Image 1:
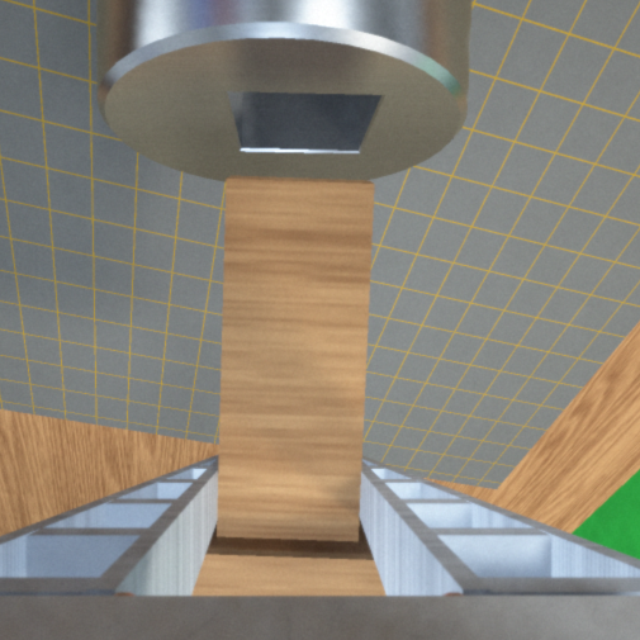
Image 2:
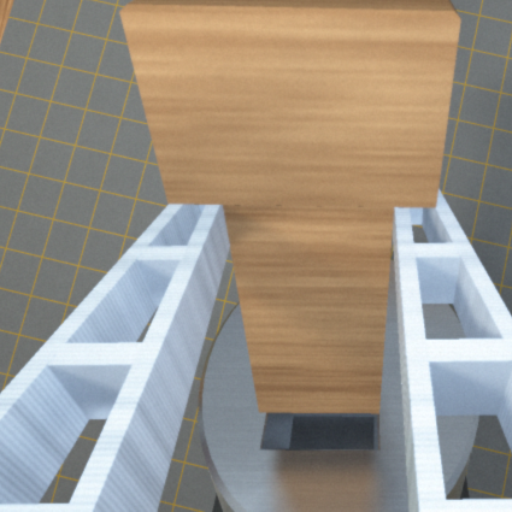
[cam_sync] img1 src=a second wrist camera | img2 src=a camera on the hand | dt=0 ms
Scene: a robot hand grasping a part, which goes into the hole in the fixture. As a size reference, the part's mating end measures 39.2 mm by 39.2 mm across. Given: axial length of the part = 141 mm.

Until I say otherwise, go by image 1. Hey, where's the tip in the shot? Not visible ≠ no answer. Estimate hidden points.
(298, 196)
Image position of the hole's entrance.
(302, 127)
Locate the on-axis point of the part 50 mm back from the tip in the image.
(293, 359)
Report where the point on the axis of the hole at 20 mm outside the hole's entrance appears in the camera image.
(300, 194)
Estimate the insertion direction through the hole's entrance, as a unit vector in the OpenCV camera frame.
[0.02, -1.00, -0.06]
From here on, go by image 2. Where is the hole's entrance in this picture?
(325, 385)
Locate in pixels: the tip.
(324, 353)
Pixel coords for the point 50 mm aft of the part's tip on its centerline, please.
(320, 259)
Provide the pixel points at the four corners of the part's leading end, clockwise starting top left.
(282, 306), (373, 307), (375, 411), (263, 410)
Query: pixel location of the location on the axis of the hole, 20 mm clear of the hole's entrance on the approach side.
(323, 354)
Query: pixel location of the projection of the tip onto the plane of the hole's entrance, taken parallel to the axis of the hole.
(326, 385)
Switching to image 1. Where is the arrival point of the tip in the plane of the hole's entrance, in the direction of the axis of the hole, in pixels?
(300, 127)
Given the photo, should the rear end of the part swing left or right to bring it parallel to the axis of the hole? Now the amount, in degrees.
right, 0.9°
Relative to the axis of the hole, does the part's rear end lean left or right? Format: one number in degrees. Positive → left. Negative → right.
0.9
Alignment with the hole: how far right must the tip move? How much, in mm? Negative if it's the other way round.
0.5
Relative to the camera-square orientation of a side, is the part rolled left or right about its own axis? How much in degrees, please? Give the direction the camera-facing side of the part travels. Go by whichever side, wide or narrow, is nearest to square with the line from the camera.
right, 0.7°
